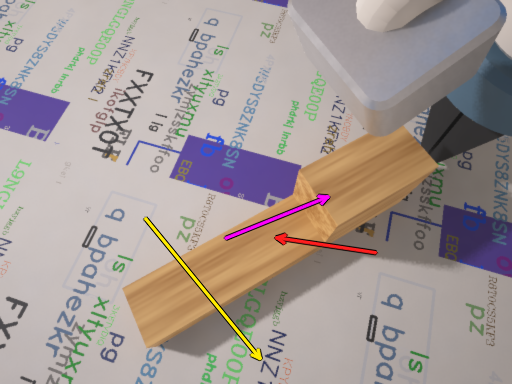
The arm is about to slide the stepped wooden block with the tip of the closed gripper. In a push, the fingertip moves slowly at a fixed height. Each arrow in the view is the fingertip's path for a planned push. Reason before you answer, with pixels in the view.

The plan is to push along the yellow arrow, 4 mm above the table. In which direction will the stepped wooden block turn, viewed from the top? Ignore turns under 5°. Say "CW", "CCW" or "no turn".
Center of mass: (306, 218)
Path: (145, 218) to (260, 358)
Looking along the push, its line passes 65 mm right of the center of mass.
Pushing on the right turns it counterclockwise.
Answer: CCW
